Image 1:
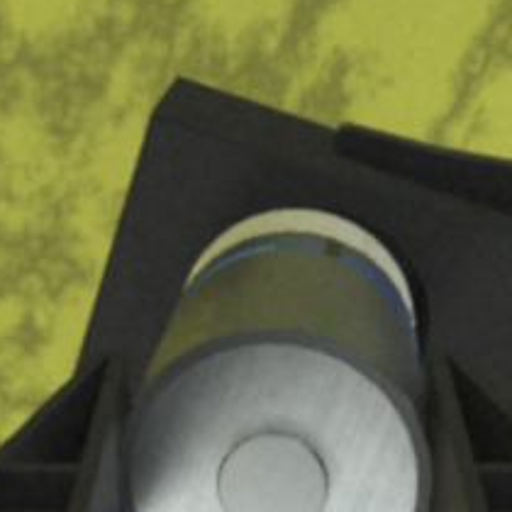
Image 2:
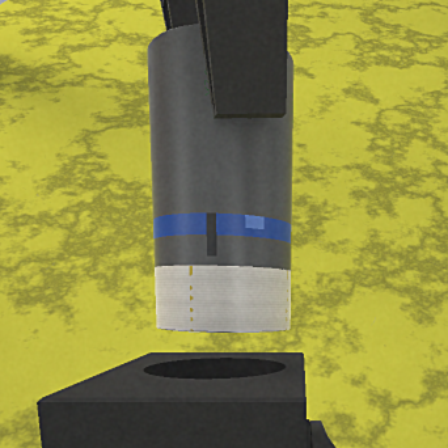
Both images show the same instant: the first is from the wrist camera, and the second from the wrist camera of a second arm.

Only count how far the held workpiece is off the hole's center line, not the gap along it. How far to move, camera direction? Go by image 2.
2.4 mm toward the camera.
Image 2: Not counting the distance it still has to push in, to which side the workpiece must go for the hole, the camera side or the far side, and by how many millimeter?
To the camera side, 2.4 mm.
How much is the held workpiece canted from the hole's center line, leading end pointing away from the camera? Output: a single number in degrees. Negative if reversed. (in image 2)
-1.0
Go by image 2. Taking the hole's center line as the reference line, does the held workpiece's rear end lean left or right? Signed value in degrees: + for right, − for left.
+1.2
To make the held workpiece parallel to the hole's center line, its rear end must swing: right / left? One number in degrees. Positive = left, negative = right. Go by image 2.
+1.2
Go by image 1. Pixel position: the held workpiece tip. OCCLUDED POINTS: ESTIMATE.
(296,323)
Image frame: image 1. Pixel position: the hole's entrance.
(311,323)
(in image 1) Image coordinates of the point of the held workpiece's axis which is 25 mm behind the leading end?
(288,377)
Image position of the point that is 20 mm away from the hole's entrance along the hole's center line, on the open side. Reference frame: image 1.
(309,366)
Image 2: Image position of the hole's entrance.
(216,367)
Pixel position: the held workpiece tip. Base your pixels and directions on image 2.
(224,328)
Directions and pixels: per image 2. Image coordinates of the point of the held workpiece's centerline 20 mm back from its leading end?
(223,246)
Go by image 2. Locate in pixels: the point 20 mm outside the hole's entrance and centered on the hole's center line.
(213,285)
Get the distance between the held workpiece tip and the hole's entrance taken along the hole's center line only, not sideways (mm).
9.2
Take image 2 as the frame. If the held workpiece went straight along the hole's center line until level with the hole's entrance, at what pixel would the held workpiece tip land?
(225,365)
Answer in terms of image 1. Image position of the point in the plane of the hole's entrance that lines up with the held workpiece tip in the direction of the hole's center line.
(298,305)
